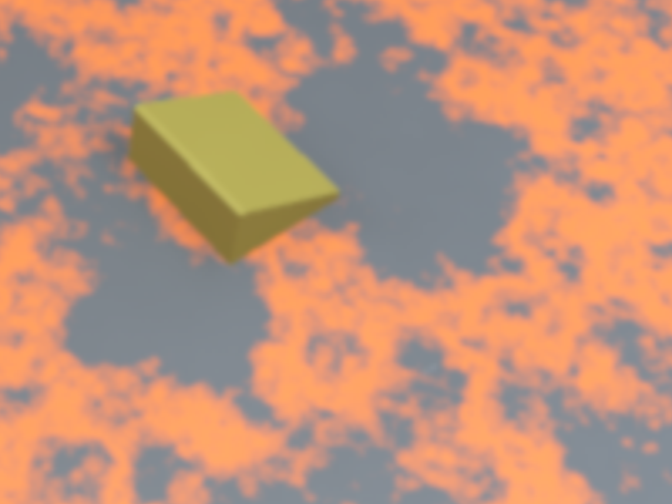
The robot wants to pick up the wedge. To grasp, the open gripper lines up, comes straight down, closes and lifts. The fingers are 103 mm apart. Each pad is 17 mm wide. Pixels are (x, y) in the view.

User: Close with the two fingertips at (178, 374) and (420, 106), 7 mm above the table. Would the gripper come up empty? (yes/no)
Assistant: yes
